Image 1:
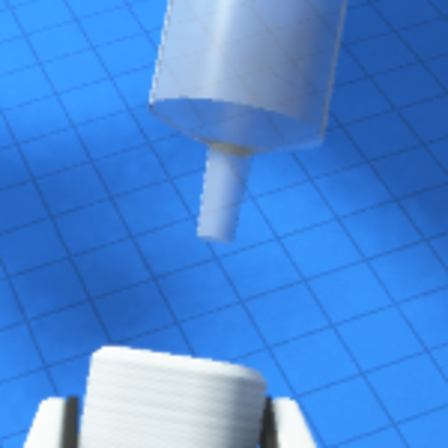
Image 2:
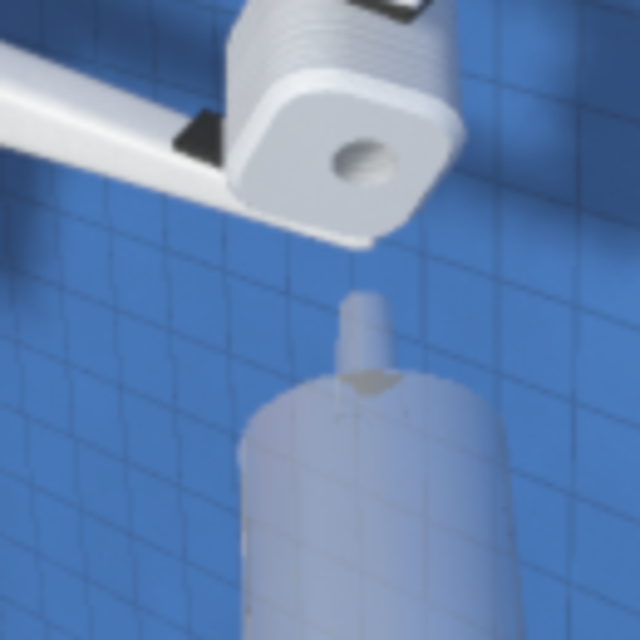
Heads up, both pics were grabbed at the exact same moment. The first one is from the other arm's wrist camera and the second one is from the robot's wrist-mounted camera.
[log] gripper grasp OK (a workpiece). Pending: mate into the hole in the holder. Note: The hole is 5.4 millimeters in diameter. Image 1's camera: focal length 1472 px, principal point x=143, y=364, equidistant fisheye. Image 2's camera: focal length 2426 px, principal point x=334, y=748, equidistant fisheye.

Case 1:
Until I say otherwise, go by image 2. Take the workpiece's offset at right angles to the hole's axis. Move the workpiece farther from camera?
No
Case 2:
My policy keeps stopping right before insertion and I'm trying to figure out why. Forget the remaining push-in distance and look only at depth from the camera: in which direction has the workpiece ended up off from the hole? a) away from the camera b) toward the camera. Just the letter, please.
a
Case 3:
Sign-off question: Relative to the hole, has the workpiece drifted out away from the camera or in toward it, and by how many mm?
Out away from the camera, 2.1 mm
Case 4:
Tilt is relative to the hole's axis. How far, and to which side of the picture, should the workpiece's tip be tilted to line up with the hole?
2° to the right
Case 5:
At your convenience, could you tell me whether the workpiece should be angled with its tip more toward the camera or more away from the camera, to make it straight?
Away
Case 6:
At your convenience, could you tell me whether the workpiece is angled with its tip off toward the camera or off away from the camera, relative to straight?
Toward
